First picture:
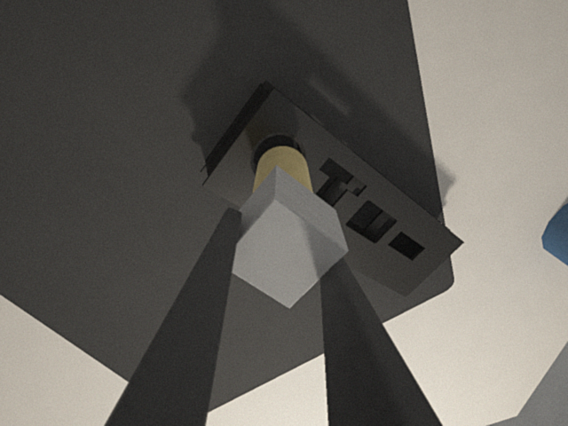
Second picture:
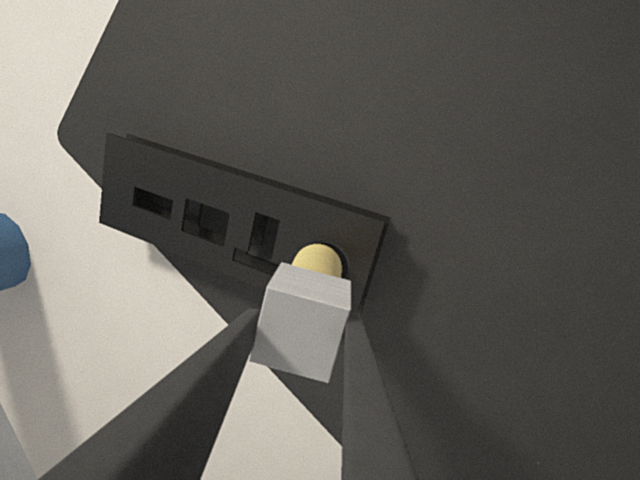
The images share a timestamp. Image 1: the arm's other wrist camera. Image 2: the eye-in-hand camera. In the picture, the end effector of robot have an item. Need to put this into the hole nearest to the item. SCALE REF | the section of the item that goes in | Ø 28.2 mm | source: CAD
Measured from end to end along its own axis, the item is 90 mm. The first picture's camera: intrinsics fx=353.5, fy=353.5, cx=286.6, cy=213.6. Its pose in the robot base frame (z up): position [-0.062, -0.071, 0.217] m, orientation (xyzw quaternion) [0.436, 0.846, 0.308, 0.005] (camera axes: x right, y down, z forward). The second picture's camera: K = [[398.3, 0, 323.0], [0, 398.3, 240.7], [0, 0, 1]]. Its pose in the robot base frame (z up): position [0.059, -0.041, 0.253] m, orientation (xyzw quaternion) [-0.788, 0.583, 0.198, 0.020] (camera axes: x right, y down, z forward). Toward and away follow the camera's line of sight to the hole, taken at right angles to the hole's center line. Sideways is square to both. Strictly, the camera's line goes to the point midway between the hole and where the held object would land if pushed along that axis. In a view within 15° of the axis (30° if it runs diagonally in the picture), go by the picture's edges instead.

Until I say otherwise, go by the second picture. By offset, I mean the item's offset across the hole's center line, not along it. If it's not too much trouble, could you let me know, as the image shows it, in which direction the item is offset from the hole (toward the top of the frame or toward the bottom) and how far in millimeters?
Toward the top of the frame, 2.1 mm
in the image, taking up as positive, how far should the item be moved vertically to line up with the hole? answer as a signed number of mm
-2.1 mm
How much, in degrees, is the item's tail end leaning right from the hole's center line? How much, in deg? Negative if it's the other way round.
15.9
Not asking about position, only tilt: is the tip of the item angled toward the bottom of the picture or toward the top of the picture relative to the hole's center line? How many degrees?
Up, 0.4°
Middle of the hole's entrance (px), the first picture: (278, 159)
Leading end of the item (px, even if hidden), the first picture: (282, 170)
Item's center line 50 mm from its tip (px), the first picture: (282, 207)
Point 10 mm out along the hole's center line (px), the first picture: (282, 166)
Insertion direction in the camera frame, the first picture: [-0.26, -0.53, 0.81]
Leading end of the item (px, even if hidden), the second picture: (317, 266)
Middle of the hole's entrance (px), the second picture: (324, 266)
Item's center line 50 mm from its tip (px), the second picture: (309, 297)
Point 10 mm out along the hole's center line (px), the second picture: (318, 271)
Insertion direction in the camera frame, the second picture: [0.34, -0.20, 0.92]
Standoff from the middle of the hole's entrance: 9.0 mm
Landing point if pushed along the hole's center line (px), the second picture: (322, 263)
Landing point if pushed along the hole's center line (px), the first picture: (278, 163)
